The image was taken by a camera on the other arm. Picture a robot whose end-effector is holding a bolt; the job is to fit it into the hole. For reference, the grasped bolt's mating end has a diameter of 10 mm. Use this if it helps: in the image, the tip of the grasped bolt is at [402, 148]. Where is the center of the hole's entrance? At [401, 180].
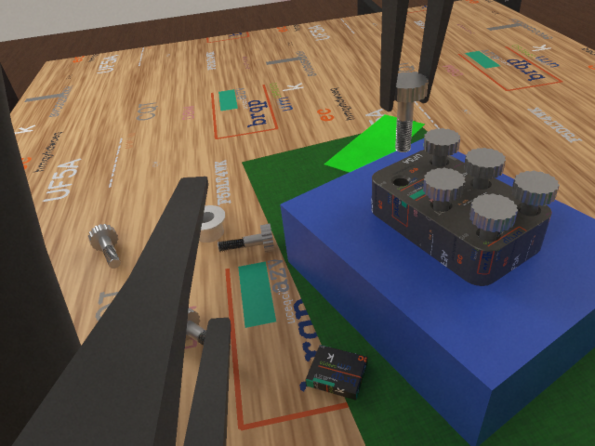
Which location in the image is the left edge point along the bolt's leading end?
[395, 148]
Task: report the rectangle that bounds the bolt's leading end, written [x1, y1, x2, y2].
[395, 145, 410, 152]
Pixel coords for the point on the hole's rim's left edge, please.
[393, 180]
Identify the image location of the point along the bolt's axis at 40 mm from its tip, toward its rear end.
[406, 90]
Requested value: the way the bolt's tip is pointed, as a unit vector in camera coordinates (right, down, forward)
[0.08, 0.77, 0.64]
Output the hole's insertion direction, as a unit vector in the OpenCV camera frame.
[0.09, 0.77, 0.63]
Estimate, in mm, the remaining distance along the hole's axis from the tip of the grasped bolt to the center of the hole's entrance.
25 mm
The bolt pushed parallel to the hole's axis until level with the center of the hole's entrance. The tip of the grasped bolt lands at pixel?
[401, 180]
